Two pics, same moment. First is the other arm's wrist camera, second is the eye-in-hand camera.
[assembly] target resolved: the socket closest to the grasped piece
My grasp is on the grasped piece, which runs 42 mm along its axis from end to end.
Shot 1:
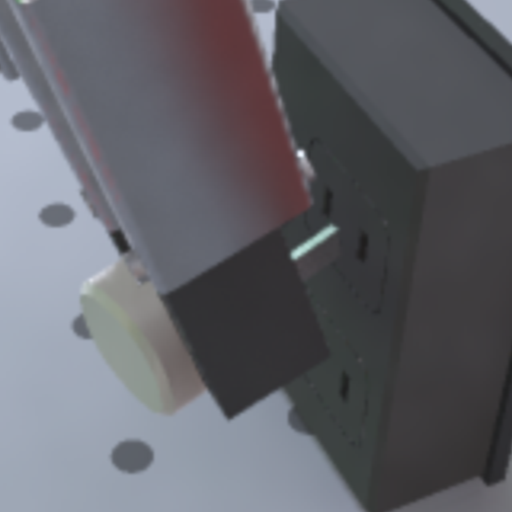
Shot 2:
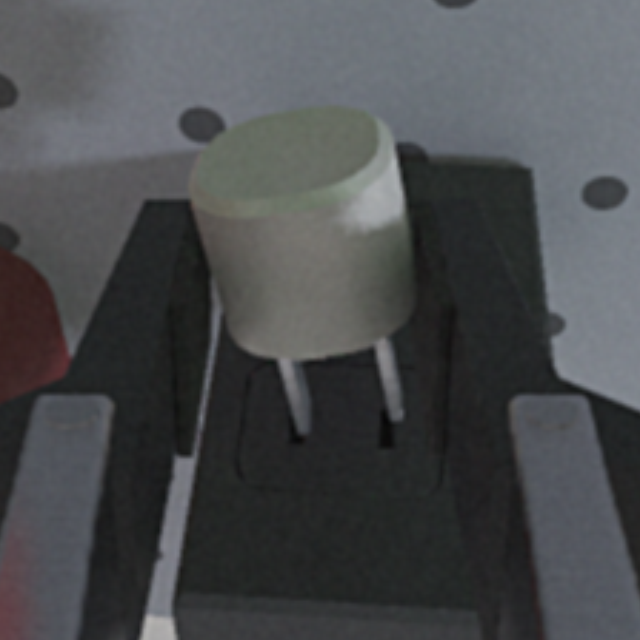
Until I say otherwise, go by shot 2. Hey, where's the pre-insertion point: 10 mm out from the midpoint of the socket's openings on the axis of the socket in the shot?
x=342, y=380
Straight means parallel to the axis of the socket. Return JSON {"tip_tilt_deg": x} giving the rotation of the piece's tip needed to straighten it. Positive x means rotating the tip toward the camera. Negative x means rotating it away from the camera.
{"tip_tilt_deg": -10.8}
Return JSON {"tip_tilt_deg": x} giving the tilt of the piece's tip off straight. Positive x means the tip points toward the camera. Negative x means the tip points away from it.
{"tip_tilt_deg": 10.8}
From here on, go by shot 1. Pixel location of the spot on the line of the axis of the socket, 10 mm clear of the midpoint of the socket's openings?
x=294, y=241
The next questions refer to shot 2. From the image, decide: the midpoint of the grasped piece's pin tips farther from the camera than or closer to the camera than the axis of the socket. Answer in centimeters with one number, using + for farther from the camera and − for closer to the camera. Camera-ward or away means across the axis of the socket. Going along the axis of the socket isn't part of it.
-0.2
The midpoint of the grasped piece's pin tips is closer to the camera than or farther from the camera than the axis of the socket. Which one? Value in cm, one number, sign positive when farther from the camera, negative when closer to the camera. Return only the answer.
-0.2
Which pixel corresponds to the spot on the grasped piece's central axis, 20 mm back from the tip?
x=323, y=297
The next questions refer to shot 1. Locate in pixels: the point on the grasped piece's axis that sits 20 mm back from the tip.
x=225, y=282
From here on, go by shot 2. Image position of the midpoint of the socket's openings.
x=341, y=425
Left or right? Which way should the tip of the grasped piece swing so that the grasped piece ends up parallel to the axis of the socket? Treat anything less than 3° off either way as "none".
Left
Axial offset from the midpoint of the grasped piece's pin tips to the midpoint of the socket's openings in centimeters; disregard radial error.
0.5 cm
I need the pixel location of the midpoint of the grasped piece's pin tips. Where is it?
x=350, y=413
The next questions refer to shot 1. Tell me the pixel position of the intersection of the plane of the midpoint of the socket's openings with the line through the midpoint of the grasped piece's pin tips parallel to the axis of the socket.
x=341, y=212
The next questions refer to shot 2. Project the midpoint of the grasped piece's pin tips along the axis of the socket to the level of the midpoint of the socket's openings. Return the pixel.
x=349, y=437
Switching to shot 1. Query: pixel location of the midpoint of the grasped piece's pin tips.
x=314, y=221
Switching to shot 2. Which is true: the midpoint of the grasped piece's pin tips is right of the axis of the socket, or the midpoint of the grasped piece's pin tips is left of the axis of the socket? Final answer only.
Right
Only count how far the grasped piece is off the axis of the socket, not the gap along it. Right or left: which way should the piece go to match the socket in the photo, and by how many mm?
Left, 1 mm
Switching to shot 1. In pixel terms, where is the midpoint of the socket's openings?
x=344, y=225
